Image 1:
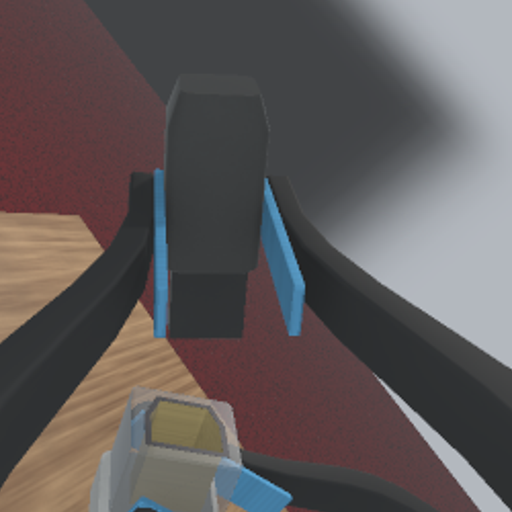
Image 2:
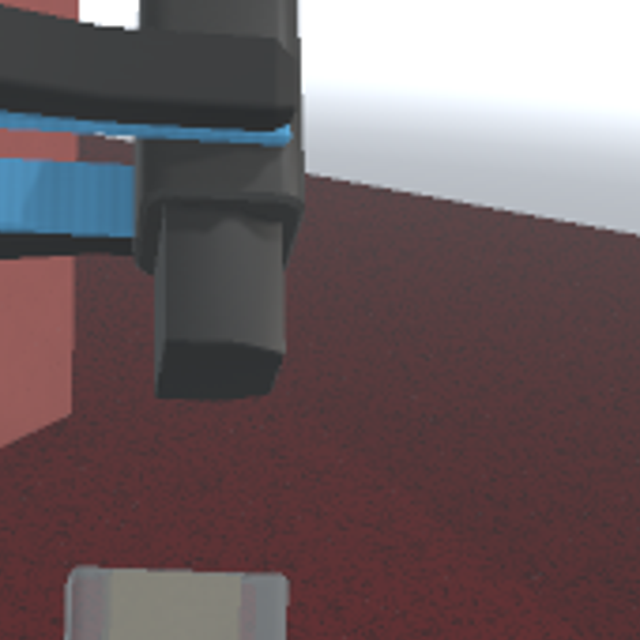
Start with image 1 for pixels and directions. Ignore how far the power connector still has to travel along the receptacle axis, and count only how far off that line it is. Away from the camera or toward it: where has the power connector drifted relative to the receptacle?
Away from it
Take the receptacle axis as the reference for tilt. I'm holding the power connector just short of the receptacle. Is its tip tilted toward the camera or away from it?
Away from the camera.
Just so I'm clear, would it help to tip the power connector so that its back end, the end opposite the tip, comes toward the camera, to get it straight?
No
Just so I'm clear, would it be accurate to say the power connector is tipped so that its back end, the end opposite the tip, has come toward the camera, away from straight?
Yes
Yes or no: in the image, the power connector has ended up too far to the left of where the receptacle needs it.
Yes
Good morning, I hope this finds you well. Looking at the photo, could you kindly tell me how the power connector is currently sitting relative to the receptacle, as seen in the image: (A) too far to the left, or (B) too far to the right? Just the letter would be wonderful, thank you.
A
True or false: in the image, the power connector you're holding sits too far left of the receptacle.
True
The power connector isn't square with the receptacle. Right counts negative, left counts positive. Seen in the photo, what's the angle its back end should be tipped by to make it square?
-14°
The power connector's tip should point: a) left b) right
a
